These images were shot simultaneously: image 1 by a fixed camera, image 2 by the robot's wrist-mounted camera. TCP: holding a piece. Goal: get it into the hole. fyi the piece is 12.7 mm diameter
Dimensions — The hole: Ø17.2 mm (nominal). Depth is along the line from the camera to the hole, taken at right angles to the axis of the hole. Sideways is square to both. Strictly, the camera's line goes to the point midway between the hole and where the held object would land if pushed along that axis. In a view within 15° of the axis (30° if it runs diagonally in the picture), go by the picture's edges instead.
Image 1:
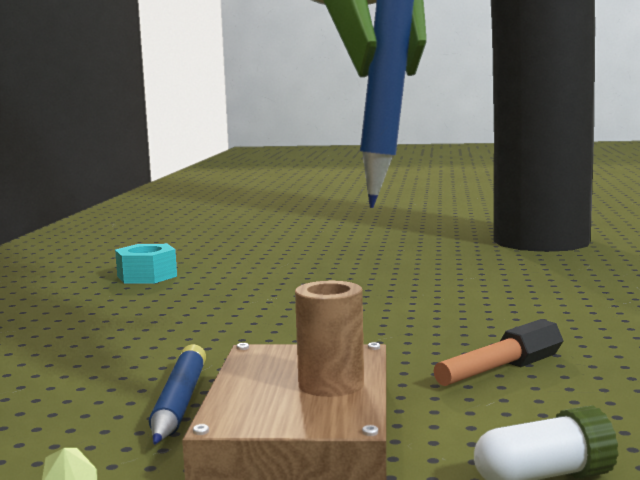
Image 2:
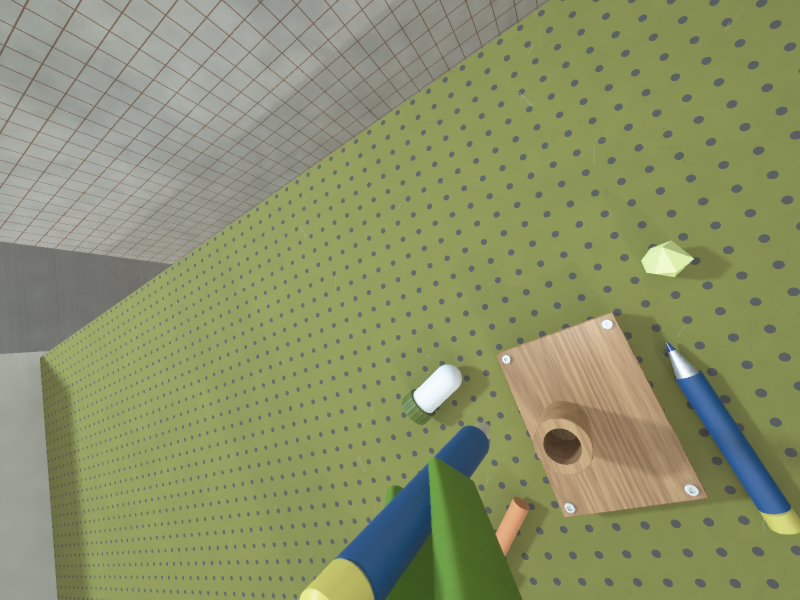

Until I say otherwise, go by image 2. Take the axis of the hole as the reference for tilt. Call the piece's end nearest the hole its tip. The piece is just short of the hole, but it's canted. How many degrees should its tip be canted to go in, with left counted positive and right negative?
+2.0°
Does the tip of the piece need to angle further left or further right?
Further left
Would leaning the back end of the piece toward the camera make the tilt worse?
No
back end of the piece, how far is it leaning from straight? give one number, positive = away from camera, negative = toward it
+8.4°
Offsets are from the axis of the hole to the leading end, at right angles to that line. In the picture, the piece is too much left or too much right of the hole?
Too much left
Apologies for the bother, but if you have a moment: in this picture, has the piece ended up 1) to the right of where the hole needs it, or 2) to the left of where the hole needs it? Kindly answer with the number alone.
2
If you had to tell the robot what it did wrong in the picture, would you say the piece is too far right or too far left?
I'd say it's too far left.
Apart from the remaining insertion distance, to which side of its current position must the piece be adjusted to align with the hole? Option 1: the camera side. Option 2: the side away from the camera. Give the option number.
2
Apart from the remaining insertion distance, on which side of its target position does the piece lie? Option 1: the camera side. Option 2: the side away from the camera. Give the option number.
1
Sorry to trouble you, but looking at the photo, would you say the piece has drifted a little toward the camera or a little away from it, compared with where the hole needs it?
toward
